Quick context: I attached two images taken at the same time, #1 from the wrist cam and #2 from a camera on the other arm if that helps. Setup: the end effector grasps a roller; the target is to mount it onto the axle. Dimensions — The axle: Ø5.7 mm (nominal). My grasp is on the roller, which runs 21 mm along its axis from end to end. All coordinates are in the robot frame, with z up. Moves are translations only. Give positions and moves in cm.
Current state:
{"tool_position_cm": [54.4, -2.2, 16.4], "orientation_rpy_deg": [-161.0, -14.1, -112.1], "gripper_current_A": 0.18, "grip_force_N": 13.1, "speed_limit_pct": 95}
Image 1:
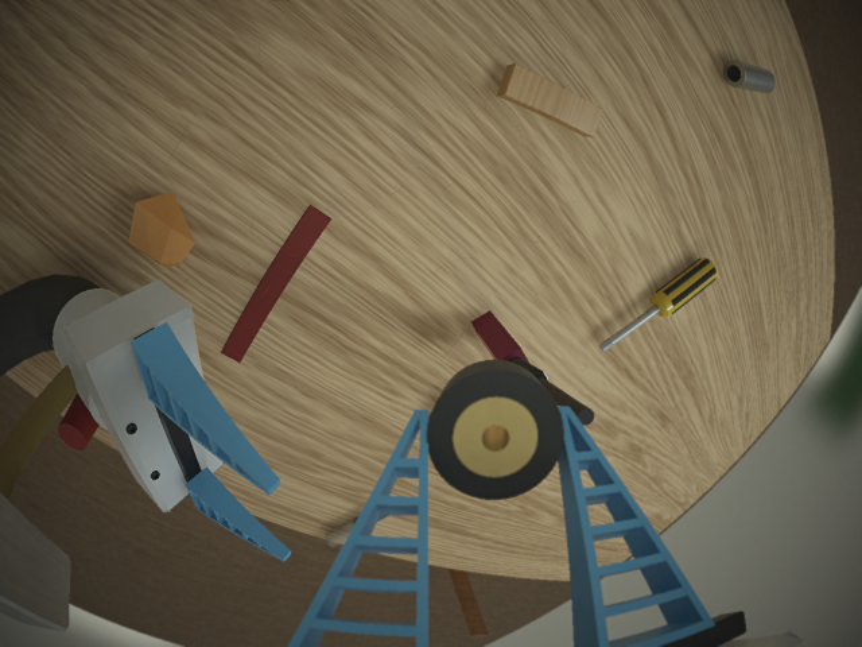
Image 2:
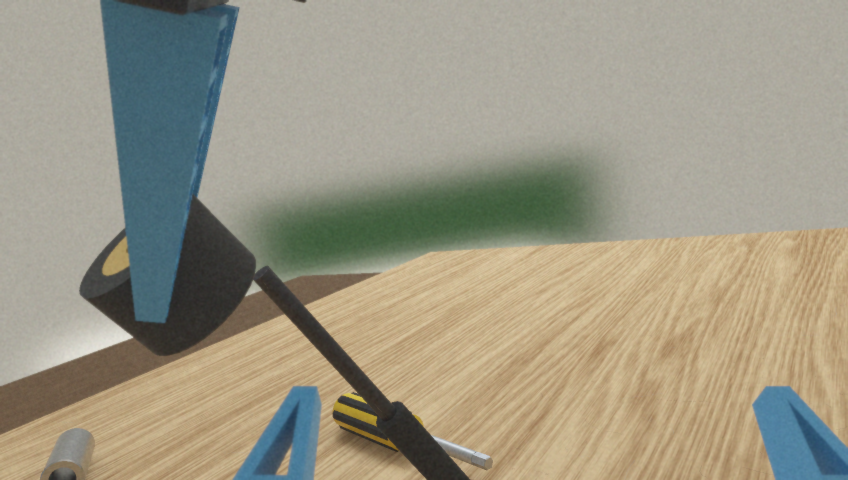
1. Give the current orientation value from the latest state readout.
[-161.0, -14.1, -112.1]
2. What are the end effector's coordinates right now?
[54.4, -2.2, 16.4]
